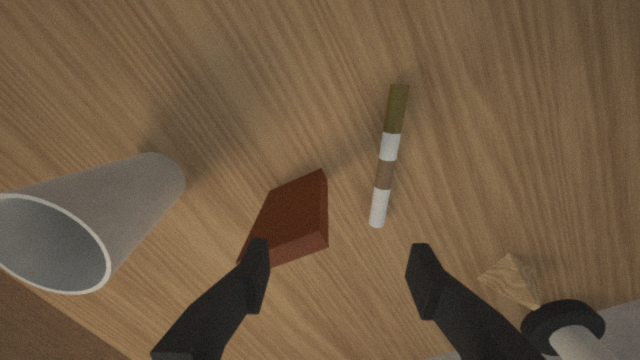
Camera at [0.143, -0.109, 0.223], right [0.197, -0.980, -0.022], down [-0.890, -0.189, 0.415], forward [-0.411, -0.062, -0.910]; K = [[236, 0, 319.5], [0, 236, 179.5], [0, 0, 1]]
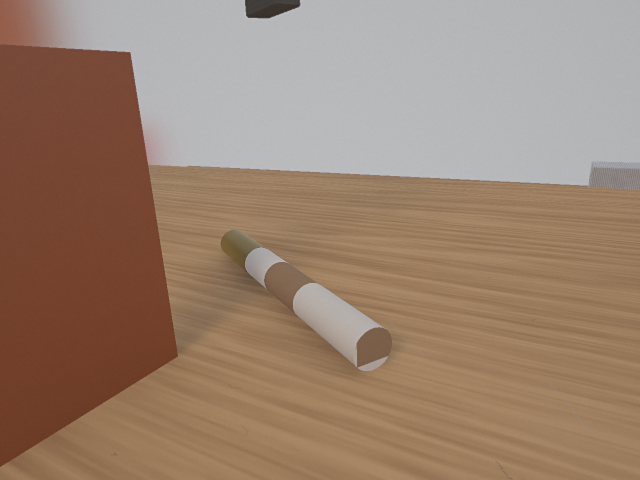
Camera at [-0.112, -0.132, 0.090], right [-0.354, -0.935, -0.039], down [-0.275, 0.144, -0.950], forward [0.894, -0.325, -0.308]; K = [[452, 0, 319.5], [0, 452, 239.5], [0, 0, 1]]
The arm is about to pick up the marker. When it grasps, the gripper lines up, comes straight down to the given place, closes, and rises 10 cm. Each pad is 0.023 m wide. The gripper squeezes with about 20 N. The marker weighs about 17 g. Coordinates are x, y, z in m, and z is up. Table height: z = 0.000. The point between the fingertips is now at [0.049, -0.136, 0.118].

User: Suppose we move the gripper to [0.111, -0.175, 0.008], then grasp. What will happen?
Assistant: It's held firmly, and lifts cleanly.

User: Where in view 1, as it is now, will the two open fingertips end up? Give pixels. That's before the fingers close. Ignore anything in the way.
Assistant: [346, 125] and [434, 127]

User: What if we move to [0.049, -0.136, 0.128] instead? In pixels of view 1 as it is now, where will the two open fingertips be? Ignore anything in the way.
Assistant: [265, 270] and [413, 274]

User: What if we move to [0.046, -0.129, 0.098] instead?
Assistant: [265, 236] and [386, 240]
